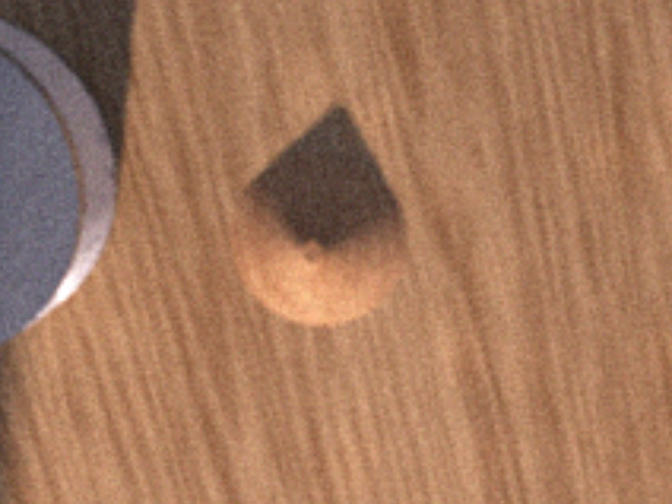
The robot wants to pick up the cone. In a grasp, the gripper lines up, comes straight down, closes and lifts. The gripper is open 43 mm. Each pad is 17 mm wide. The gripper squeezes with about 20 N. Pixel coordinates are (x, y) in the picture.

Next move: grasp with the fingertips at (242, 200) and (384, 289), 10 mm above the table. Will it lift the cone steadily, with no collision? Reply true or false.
false
